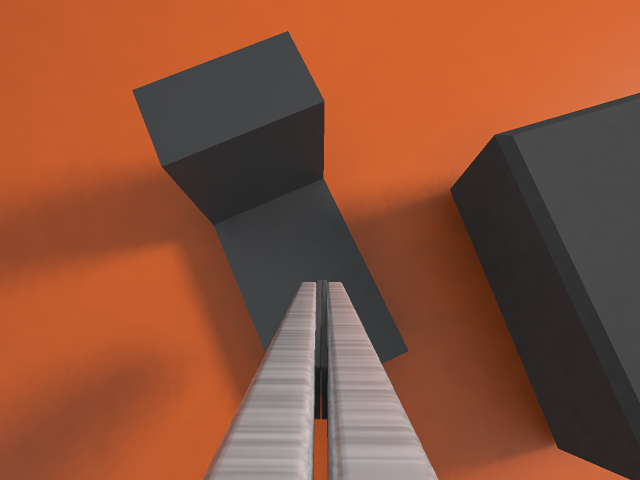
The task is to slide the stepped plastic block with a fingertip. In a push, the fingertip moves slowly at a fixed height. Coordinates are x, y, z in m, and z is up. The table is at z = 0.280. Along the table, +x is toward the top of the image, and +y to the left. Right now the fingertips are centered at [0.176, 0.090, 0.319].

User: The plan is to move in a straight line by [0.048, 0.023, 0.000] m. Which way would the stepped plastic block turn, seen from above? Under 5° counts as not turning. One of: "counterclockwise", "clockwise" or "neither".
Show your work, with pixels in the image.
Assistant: The push goes from [321, 303] to [249, 152].
In the image, it goes mostly up.
The center of mass is at [269, 199]. Projected to the push's height, it's at [262, 180].
The push's line passes through the center of mass.
Pushing up, through the center of mass, slides it with almost no turn.
Answer: neither

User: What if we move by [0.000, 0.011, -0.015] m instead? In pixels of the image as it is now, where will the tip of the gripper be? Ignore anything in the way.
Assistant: [288, 307]

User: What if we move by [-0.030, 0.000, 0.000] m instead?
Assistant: [321, 415]
